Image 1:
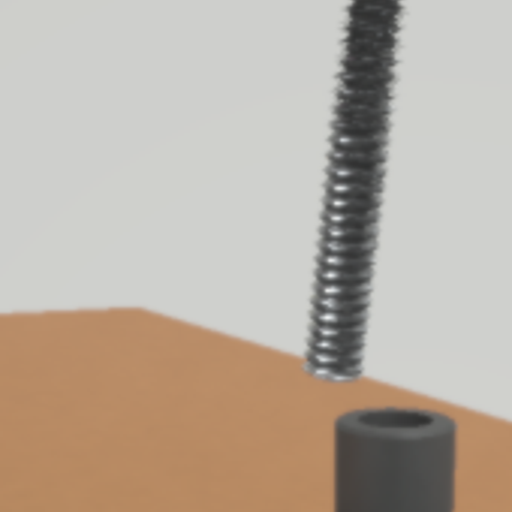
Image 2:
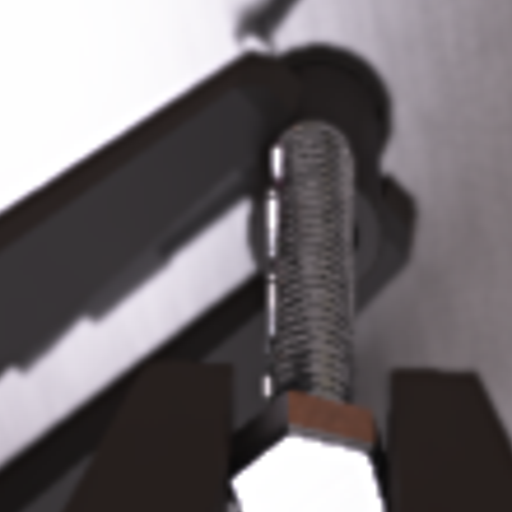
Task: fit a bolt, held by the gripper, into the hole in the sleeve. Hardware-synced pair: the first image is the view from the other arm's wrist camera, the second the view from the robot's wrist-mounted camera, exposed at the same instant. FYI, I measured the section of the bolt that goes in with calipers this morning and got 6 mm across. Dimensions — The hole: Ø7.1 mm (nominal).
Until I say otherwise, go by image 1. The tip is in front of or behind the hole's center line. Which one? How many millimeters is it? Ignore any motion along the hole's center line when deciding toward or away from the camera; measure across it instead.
Behind, 6 mm
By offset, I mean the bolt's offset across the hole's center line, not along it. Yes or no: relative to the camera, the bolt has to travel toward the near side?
Yes
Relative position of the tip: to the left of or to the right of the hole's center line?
Left
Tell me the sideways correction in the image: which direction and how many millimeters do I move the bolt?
Right, 6 mm
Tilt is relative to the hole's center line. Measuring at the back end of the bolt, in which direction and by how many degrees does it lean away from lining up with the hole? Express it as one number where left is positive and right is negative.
-7°
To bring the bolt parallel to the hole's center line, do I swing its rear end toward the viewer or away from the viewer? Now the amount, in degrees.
Away, 6 degrees
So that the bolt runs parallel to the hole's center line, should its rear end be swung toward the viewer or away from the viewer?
Away
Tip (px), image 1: (332, 373)
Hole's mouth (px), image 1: (395, 419)
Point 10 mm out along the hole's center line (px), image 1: (397, 308)
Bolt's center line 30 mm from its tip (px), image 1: (372, 28)
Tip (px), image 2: (312, 153)
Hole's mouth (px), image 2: (315, 237)
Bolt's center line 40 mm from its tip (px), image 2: (309, 474)
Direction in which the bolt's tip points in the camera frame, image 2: [-0.01, -0.63, 0.77]
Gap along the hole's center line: 3 mm
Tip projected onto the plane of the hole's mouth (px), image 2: (313, 140)
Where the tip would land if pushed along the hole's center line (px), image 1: (332, 405)
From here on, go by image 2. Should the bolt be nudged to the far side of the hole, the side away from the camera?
Yes
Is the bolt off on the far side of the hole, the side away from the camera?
No
